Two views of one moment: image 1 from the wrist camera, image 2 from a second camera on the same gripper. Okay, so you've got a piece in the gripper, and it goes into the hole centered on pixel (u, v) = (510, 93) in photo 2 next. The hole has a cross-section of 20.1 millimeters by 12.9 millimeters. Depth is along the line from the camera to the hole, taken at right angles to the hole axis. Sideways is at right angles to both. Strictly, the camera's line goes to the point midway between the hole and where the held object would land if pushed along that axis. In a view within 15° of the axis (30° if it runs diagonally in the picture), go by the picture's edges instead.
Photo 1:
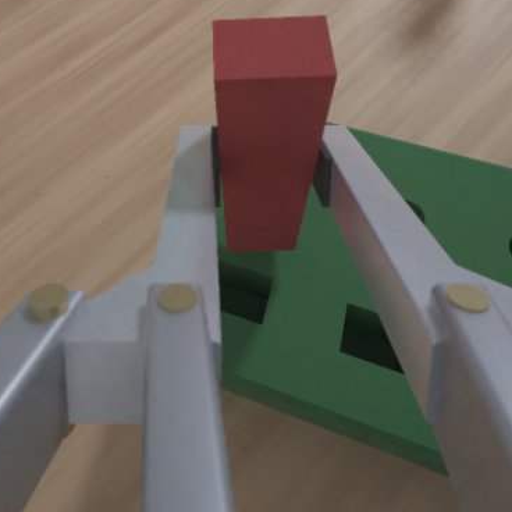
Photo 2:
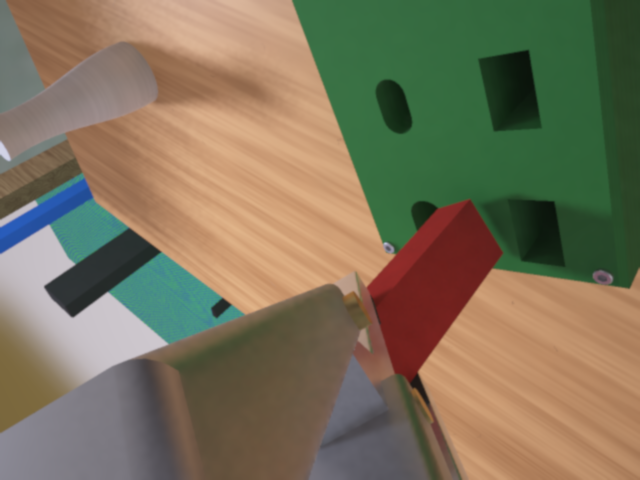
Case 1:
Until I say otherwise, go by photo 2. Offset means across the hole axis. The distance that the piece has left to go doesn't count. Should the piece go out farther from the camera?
No

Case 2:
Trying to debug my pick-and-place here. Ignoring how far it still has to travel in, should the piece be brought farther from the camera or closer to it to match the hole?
Closer

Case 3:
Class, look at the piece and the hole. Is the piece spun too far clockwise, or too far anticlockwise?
anticlockwise

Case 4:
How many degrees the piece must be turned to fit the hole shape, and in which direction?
19° clockwise
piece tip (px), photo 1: (259, 229)
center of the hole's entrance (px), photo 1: (380, 339)
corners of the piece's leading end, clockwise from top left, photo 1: (225, 209), (290, 207), (295, 250), (226, 252)
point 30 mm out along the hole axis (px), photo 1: (405, 316)
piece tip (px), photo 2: (470, 230)
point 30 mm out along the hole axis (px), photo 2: (452, 150)
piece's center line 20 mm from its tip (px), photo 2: (437, 270)
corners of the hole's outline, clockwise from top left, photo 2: (478, 58), (528, 49), (542, 128), (493, 131)
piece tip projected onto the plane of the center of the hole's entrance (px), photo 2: (480, 217)
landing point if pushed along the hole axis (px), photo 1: (258, 237)
